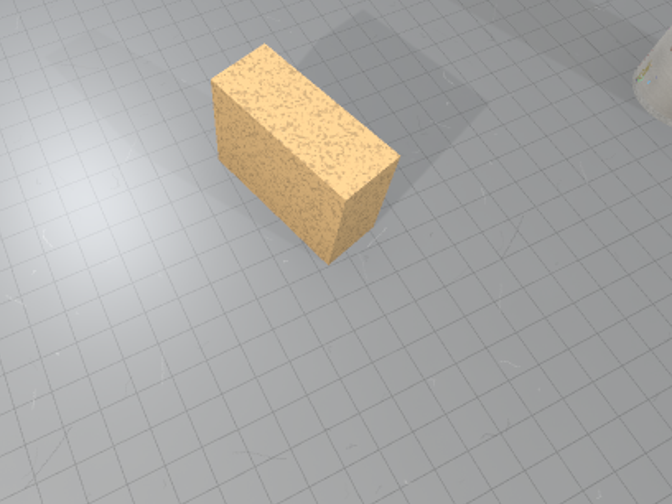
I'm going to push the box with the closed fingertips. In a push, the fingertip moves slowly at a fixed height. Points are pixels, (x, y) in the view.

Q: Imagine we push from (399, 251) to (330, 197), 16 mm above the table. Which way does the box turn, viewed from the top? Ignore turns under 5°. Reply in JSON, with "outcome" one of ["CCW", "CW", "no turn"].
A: {"outcome": "no turn"}
